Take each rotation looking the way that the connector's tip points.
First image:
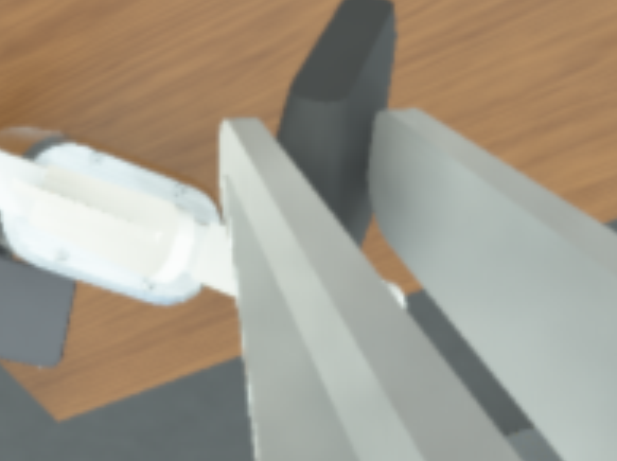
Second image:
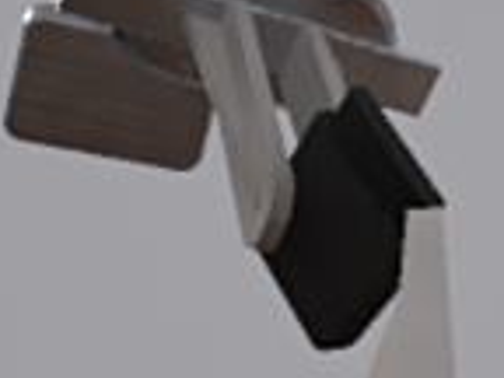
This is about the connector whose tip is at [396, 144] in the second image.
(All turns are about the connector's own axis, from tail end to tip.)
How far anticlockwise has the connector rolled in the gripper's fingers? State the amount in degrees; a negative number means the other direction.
-28
